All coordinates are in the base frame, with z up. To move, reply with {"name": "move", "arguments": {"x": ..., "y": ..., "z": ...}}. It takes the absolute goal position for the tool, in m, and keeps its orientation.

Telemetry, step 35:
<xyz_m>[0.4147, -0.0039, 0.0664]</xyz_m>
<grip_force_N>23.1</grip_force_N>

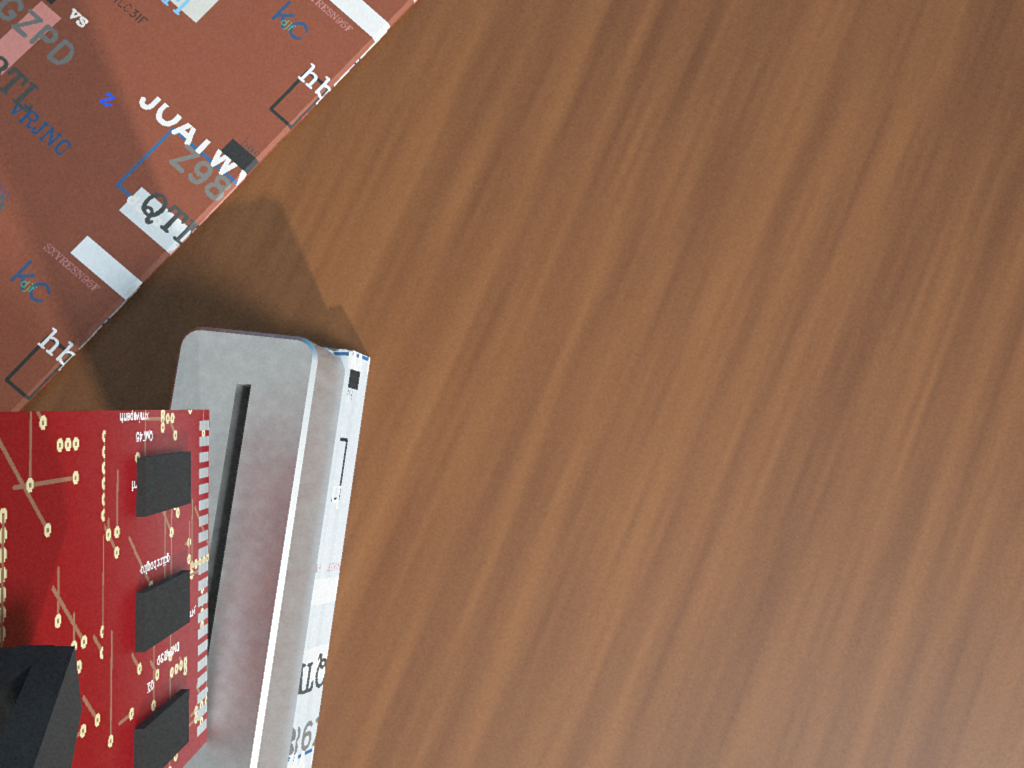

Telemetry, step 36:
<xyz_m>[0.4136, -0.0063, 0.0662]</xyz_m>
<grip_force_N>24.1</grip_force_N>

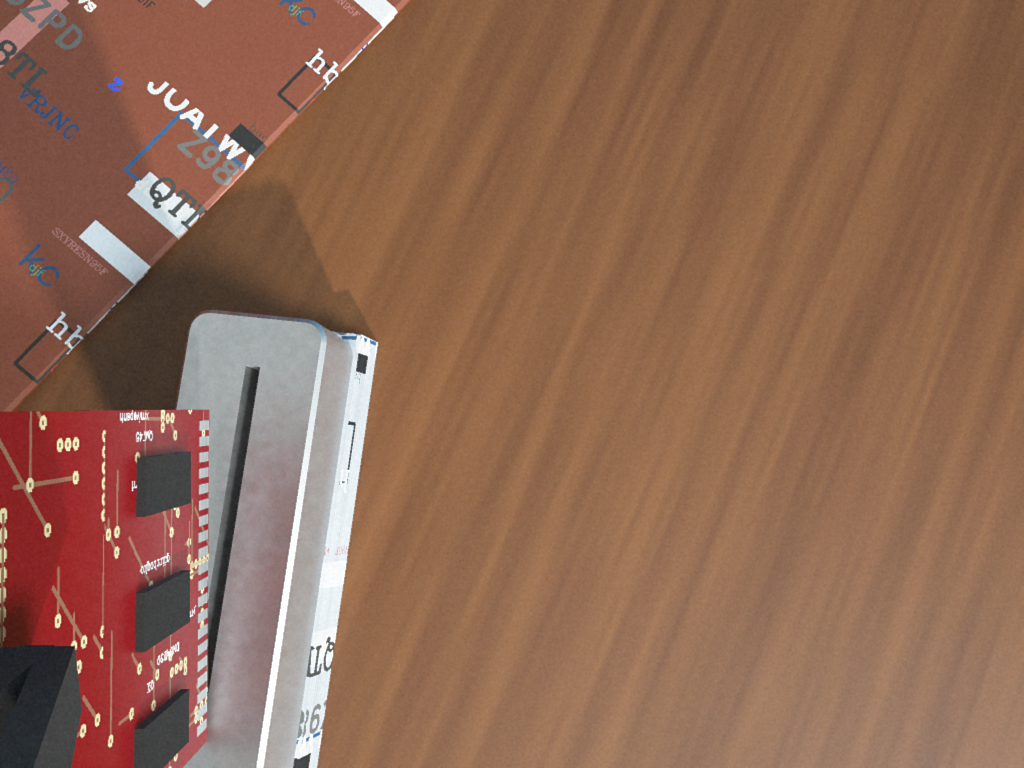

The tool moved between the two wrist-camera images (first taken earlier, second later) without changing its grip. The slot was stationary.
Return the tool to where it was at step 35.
{"name": "move", "arguments": {"x": 0.4147, "y": -0.0039, "z": 0.0664}}
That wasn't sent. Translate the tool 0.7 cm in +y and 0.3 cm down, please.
{"name": "move", "arguments": {"x": 0.4136, "y": 0.0007, "z": 0.0632}}
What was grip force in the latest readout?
24.1 N
